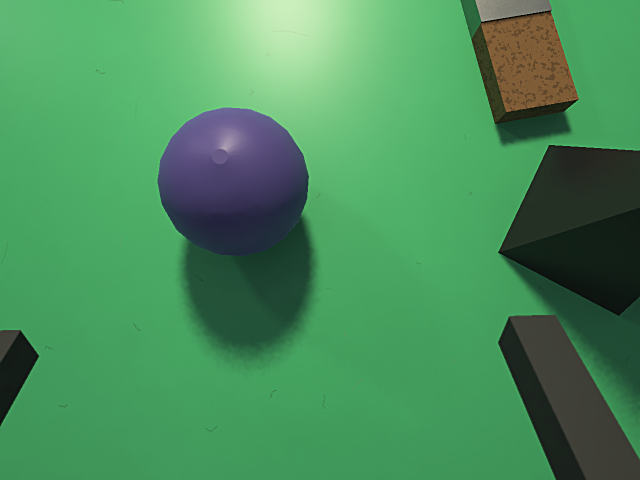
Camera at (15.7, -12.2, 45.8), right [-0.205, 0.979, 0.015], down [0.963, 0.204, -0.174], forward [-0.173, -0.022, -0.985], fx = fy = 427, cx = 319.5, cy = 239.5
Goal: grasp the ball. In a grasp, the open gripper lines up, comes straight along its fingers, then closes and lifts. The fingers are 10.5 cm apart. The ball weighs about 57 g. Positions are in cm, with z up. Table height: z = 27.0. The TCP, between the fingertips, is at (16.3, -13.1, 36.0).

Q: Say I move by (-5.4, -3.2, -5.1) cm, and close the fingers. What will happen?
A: It's held firmly, and lifts cleanly.
